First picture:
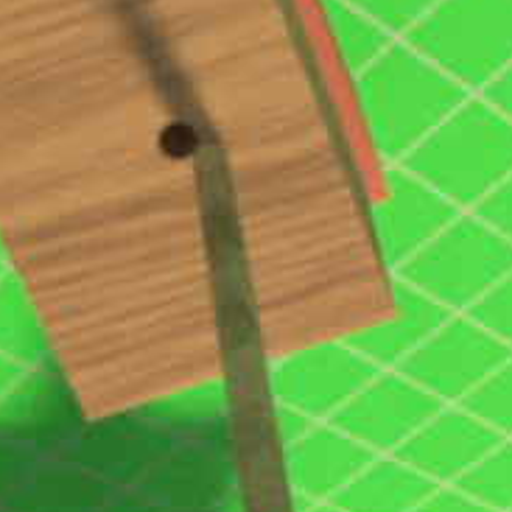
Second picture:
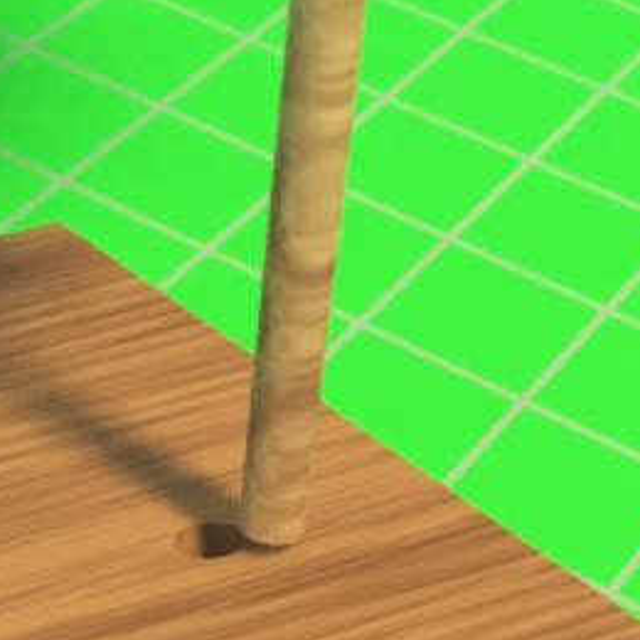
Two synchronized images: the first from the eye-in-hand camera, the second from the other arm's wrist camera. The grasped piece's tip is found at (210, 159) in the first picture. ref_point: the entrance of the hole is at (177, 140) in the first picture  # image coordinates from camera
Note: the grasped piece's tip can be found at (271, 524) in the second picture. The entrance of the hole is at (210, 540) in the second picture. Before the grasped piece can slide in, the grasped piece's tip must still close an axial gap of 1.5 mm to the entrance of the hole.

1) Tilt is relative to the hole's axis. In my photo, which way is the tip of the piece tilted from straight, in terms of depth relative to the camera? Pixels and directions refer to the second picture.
Away from the camera
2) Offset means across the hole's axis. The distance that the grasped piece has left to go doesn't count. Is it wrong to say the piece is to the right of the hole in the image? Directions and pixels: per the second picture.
No
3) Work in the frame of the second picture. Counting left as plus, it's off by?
-3.7 mm
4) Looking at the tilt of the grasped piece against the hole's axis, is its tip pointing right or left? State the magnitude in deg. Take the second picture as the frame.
left, 6°
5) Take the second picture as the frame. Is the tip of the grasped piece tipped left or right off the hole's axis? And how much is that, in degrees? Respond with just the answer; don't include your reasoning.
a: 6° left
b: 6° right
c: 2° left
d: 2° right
a
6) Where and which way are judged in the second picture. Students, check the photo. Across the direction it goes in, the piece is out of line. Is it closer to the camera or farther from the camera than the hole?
Closer
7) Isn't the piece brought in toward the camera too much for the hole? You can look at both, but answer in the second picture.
Yes
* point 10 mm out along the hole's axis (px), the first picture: (175, 181)
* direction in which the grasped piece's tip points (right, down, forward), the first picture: [-0.10, -0.45, 0.89]
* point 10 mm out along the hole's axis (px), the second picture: (203, 391)
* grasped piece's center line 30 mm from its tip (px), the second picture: (320, 70)
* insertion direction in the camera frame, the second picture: [0.07, 0.90, 0.44]
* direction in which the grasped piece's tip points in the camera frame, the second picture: [-0.03, 0.82, 0.57]
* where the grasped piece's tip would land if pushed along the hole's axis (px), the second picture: (272, 546)
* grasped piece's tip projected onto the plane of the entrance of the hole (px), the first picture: (210, 153)
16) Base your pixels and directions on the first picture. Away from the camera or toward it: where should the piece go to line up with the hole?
Toward it
